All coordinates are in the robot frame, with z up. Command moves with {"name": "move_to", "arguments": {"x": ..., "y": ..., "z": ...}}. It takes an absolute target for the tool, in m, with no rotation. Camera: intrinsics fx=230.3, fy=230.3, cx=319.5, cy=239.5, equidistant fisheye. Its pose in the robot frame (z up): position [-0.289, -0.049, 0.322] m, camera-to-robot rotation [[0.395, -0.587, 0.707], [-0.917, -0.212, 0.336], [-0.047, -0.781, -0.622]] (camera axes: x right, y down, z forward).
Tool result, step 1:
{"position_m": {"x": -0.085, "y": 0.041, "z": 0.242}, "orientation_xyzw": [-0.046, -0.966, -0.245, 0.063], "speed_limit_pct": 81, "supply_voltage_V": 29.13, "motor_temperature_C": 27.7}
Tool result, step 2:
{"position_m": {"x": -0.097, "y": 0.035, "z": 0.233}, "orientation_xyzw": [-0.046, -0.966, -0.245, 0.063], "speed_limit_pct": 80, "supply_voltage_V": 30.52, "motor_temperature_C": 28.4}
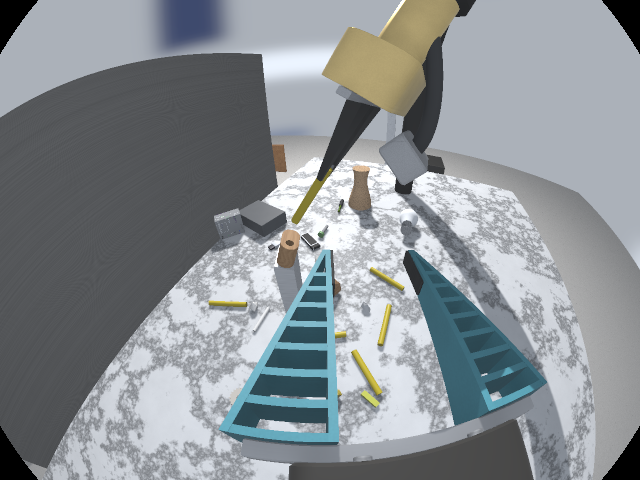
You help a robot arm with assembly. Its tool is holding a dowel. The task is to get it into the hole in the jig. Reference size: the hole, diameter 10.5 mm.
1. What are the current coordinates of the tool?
{"x": -0.097, "y": 0.035, "z": 0.233}
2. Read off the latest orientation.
[-0.046, -0.966, -0.245, 0.063]
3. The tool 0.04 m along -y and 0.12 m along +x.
{"name": "move_to", "arguments": {"x": 0.023, "y": -0.005, "z": 0.233}}
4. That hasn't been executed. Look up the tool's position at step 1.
{"x": -0.085, "y": 0.041, "z": 0.242}
